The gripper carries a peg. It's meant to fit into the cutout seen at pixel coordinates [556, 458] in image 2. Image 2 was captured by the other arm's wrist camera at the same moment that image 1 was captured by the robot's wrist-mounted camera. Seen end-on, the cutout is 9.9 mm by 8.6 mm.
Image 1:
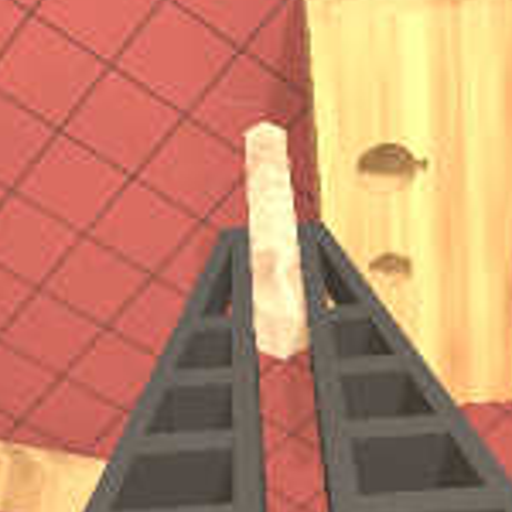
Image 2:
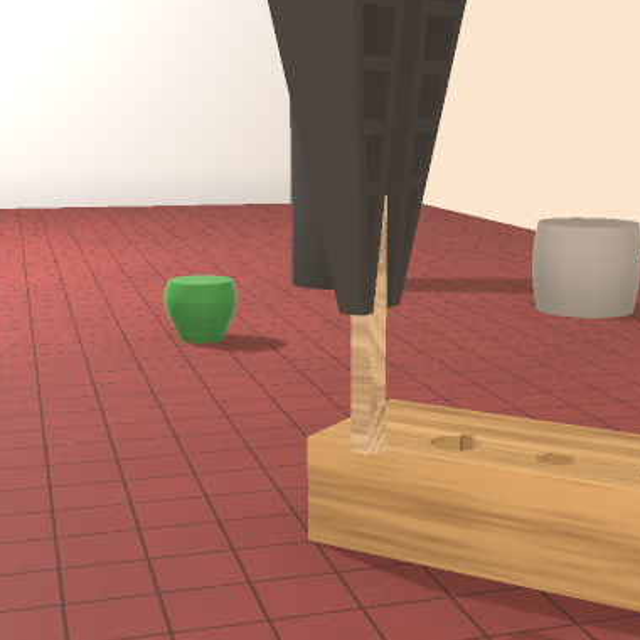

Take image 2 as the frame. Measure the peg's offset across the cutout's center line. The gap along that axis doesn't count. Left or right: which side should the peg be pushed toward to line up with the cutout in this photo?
right
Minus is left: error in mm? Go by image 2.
-41.5 mm
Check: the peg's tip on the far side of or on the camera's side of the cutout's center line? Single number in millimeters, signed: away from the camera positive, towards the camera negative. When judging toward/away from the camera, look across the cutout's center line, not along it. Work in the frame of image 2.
-6.4
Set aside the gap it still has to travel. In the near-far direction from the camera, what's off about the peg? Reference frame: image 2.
It's too near the camera.
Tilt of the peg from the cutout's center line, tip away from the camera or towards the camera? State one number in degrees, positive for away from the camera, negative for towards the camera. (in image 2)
0
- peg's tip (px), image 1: (265, 141)
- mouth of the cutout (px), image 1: (389, 271)
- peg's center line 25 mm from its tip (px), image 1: (271, 215)
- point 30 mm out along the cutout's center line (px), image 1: (414, 372)
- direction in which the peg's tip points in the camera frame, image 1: [0.00, -0.49, 0.87]
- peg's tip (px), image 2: (367, 449)
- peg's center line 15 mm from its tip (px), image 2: (368, 382)
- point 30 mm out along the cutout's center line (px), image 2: (562, 326)
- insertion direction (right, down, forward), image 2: [-0.01, 0.97, 0.22]
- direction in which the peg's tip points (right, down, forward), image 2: [-0.01, 0.97, 0.22]
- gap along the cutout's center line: 2.9 mm
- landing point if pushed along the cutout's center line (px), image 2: (367, 461)
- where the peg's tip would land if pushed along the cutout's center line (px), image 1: (264, 133)
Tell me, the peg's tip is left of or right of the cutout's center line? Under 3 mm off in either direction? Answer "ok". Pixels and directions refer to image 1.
left
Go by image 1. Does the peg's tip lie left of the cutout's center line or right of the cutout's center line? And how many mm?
19.5 mm left
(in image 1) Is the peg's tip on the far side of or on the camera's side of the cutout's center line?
camera's side
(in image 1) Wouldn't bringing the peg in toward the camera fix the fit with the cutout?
No
